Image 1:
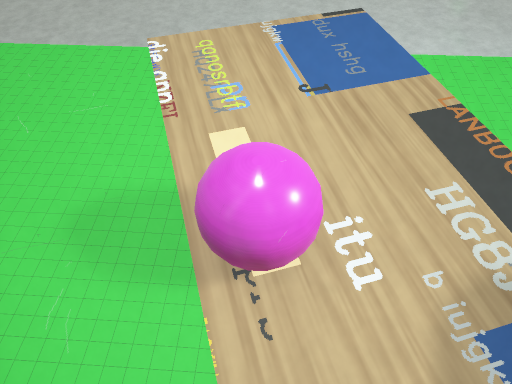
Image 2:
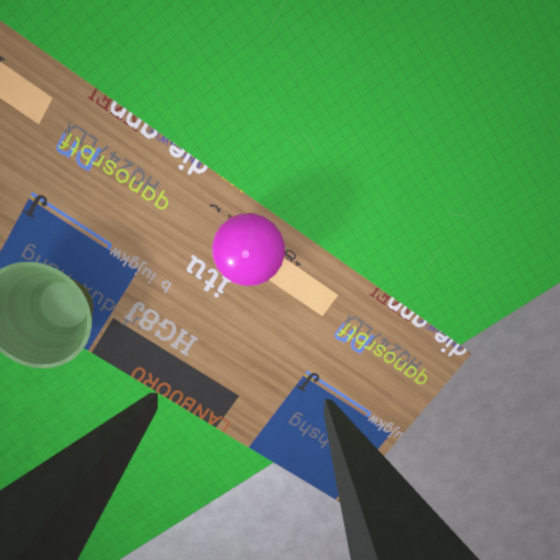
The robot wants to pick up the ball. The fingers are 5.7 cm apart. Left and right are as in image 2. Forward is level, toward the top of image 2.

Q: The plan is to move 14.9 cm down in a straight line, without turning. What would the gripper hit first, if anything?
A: Nothing
